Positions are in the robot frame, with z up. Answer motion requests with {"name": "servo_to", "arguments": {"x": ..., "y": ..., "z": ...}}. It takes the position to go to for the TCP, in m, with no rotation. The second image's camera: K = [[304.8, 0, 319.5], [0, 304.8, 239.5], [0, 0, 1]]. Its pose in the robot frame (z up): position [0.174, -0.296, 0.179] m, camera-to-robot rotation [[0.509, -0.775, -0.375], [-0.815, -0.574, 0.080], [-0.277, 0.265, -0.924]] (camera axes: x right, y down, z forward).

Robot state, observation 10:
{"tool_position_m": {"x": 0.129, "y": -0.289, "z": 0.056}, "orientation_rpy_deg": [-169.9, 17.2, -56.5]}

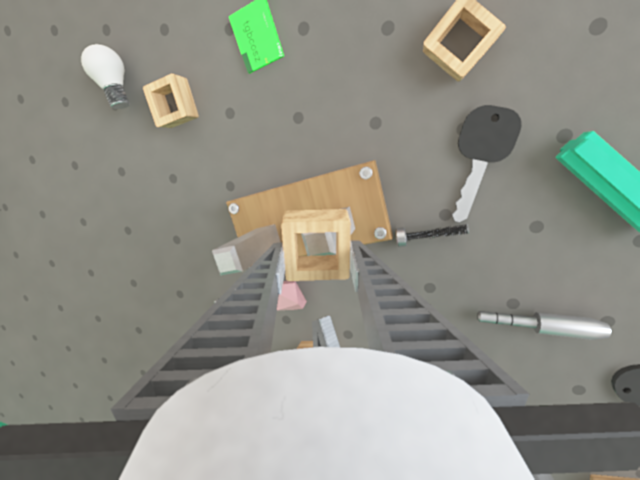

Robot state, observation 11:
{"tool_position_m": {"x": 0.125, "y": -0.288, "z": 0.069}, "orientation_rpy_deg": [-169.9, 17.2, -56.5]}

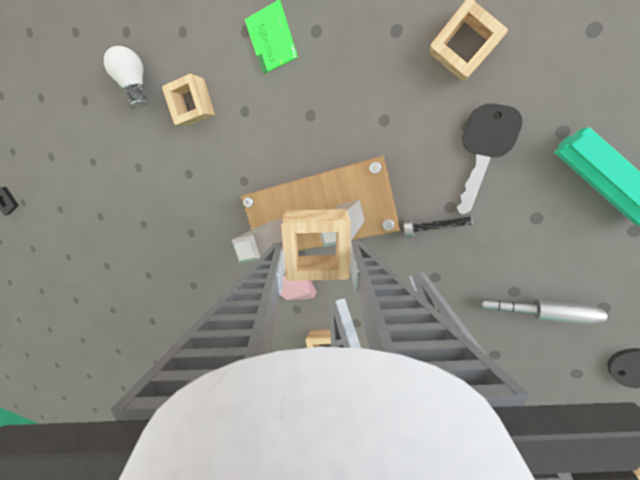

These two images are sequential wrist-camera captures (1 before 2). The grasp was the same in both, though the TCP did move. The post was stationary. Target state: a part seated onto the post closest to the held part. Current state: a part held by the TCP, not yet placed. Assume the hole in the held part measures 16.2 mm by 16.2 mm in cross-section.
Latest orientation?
[-169.9, 17.2, -56.5]
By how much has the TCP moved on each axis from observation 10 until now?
{"x": -0.004, "y": 0.001, "z": 0.013}
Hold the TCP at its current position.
{"name": "servo_to", "arguments": {"x": 0.125, "y": -0.288, "z": 0.069}}
